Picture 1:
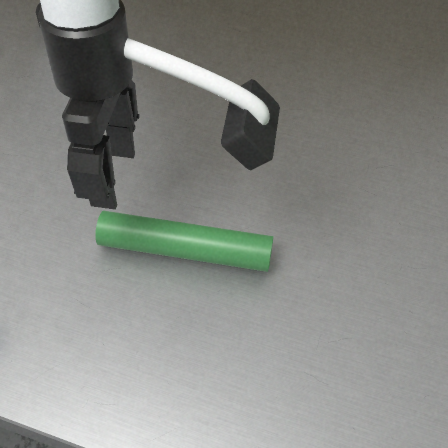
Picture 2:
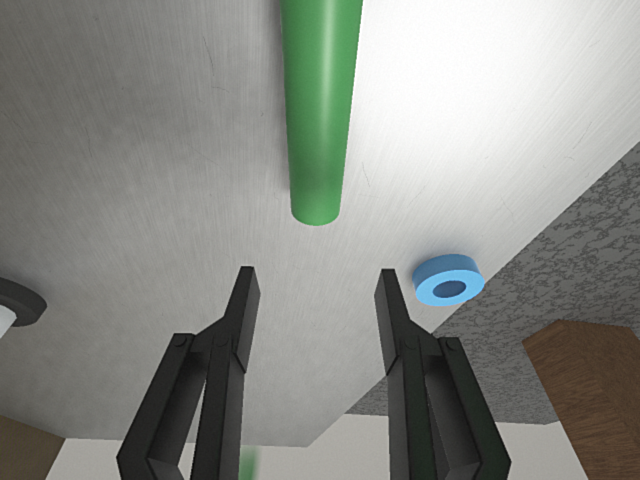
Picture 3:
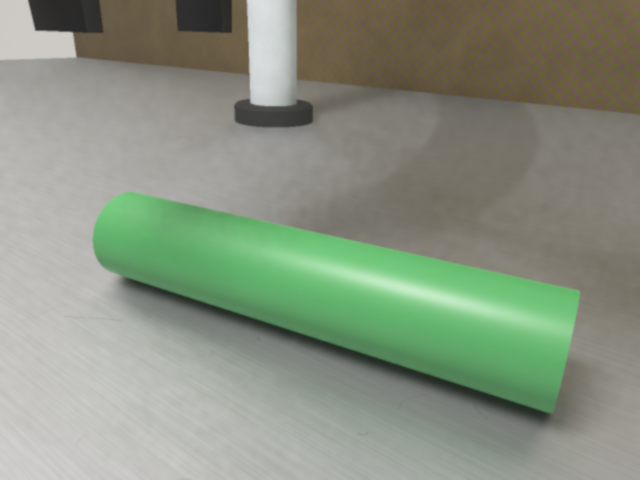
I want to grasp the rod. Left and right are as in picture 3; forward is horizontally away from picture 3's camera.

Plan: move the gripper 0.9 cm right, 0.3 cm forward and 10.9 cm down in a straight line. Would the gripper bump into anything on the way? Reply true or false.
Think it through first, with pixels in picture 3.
Path of the gripper's tip: [146, 31] to [194, 303]
Height above the table: 9.9 cm to -1.0 cm
After 10.0 cm, a finger hits the table at [251, 264].
Answer: true
